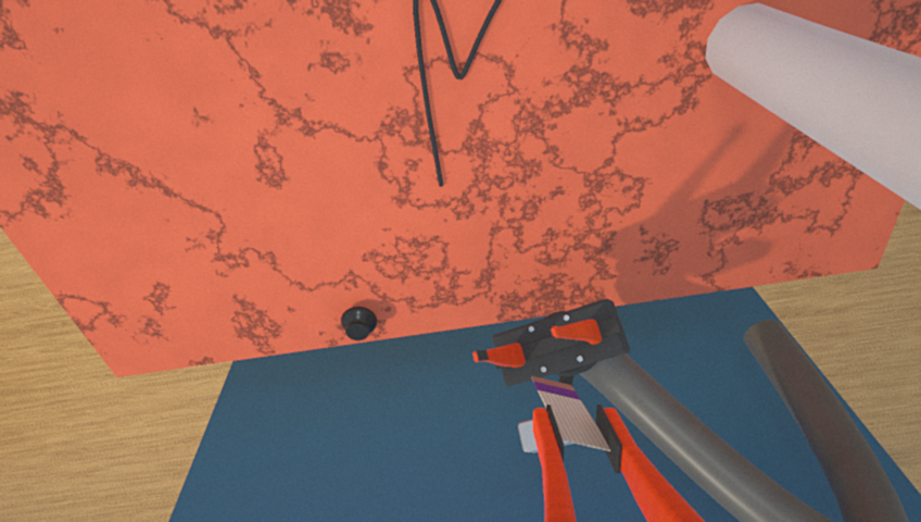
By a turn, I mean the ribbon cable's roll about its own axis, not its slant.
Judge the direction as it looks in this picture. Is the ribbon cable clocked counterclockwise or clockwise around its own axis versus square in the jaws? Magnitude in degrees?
Clockwise, 15.3°
